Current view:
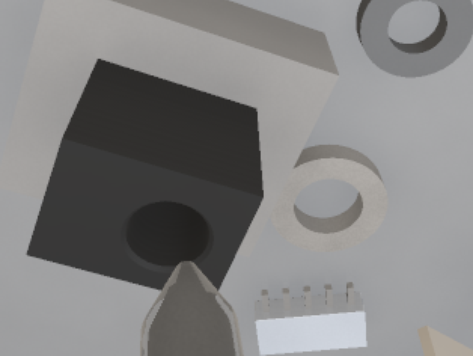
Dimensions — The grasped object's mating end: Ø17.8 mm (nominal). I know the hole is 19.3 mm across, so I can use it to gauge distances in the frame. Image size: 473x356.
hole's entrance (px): [167, 238]
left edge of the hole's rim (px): [124, 234]
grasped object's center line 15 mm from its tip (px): [189, 327]
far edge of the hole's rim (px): [163, 269]
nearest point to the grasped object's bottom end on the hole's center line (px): [161, 277]
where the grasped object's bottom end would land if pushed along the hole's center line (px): [189, 230]
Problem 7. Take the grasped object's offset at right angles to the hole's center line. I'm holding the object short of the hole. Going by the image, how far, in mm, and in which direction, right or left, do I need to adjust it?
5 mm, left
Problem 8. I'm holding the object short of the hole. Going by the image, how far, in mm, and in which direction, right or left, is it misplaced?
5 mm, right
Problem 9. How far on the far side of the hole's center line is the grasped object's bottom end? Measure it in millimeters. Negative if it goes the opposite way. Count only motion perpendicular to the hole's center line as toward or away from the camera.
-3
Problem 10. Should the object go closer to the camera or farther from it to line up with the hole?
Farther
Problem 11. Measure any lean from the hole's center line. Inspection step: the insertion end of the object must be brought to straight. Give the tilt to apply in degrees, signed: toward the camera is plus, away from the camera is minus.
8.7°
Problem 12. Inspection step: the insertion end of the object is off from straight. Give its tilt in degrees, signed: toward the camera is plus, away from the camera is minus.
-8.7°
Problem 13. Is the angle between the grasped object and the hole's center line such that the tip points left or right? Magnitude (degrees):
left, 5.9°
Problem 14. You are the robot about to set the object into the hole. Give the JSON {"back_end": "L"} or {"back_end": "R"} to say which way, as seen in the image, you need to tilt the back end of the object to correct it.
{"back_end": "L"}
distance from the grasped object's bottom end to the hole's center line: 6 mm
